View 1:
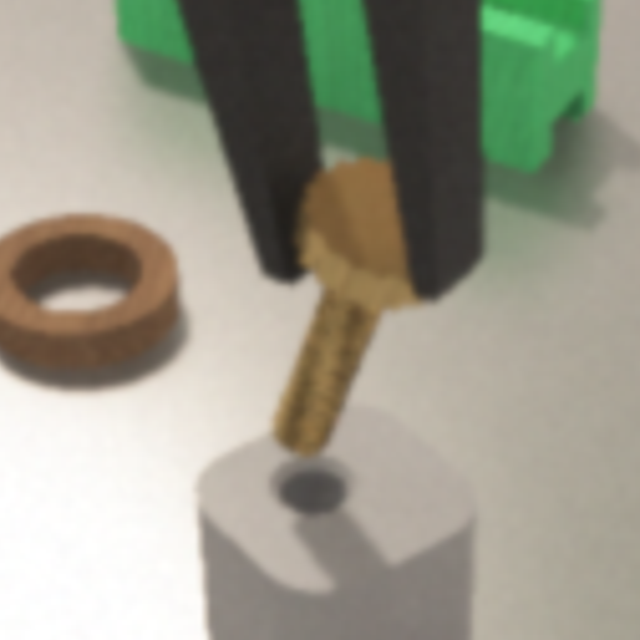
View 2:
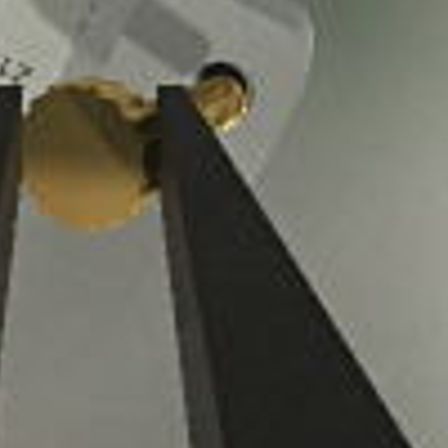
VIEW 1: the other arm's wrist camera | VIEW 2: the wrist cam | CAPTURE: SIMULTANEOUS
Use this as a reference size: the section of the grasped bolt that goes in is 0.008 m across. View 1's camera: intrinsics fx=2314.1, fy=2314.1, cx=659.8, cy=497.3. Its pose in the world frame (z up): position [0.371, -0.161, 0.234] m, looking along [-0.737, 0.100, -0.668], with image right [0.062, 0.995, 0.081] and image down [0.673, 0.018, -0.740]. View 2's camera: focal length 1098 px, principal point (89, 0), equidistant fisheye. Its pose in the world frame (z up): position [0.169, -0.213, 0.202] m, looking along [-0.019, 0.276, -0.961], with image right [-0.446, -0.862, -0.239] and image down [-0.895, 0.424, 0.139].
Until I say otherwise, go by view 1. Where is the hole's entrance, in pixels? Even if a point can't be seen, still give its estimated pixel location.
(313, 484)

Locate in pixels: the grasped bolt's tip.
(300, 433)

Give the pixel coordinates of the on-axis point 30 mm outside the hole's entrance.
(308, 302)

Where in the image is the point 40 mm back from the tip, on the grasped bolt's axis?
(382, 226)

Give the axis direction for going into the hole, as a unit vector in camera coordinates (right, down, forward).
[-0.08, 0.74, 0.67]

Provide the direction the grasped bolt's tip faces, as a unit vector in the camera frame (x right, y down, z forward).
[-0.35, 0.58, 0.73]

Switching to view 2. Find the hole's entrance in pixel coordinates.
(219, 90)

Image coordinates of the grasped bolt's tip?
(223, 101)

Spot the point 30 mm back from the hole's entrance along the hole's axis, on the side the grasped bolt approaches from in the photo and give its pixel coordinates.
(191, 138)

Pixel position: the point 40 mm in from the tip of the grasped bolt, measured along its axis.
(84, 156)

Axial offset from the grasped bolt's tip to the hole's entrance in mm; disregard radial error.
8 mm

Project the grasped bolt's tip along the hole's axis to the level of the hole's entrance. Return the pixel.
(229, 89)

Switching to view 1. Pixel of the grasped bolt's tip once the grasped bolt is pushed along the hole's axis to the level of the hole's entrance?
(301, 480)

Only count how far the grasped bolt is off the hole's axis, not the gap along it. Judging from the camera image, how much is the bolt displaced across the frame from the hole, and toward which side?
2 mm toward the left

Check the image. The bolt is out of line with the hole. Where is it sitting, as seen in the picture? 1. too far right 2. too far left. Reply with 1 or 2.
2

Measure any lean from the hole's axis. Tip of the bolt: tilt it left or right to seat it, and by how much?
Right by 14.8°

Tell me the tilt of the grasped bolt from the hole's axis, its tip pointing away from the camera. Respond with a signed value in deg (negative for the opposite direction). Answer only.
11.3

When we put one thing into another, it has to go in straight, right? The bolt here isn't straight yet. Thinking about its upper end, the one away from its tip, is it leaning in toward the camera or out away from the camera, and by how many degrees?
In toward the camera, 11.3 degrees.

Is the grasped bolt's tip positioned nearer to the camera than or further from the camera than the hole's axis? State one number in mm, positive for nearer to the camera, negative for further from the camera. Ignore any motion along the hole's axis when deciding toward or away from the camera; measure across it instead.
-1

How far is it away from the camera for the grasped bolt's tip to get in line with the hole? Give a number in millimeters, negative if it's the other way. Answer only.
-1
